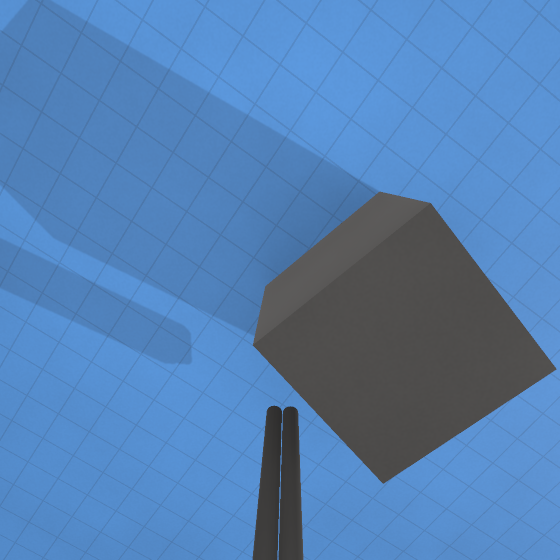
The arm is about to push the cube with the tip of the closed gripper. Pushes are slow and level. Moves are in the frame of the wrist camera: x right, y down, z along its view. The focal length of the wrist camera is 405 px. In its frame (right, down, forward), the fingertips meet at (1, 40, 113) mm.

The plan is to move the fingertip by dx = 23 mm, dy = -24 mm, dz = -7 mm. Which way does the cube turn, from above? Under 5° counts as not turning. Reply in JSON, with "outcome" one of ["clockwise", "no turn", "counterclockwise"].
{"outcome": "counterclockwise"}

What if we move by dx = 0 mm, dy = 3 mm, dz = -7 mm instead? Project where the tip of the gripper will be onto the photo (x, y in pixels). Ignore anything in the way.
(282, 446)

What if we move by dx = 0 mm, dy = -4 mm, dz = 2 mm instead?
(282, 409)
